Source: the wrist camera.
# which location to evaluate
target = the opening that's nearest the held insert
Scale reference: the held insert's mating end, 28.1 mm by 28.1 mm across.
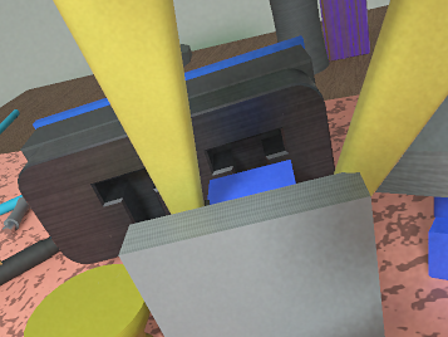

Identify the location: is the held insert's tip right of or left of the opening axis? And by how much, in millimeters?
Right, 0.3 mm

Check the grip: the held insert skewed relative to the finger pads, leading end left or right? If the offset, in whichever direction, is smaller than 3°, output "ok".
ok

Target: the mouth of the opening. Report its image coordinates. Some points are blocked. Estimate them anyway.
(253, 175)

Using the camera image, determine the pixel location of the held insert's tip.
(259, 203)

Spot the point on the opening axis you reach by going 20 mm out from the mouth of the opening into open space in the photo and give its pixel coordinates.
(257, 200)

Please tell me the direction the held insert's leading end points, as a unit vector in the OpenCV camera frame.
[0.00, -0.63, 0.77]

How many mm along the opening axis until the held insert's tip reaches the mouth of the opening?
22.2 mm

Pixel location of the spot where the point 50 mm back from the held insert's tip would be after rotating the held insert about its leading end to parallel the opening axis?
(278, 297)

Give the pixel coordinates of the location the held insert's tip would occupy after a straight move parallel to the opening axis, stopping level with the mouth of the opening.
(253, 174)

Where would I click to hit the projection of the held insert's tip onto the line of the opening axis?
(258, 203)
